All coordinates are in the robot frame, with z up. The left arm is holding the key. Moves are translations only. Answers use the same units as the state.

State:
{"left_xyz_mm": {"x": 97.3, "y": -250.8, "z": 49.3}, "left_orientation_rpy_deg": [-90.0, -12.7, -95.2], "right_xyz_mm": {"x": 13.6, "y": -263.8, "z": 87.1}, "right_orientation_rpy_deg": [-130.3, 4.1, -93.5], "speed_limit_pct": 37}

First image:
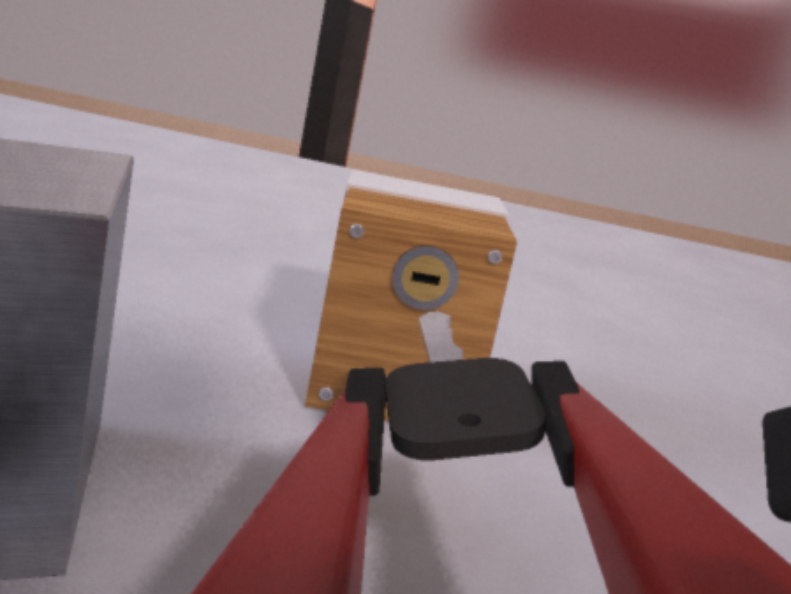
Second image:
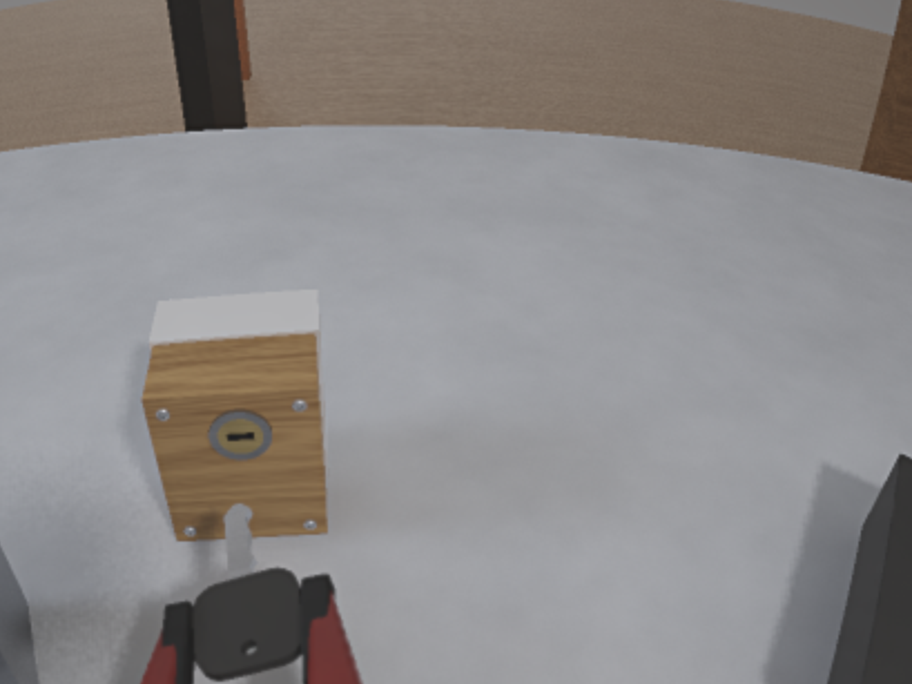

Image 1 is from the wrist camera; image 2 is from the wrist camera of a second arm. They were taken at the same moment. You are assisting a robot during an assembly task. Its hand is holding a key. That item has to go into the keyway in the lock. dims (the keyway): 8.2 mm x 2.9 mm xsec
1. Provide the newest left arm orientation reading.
[-90.0, -12.7, -95.2]

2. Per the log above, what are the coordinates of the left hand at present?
{"x": 97.3, "y": -250.8, "z": 49.3}
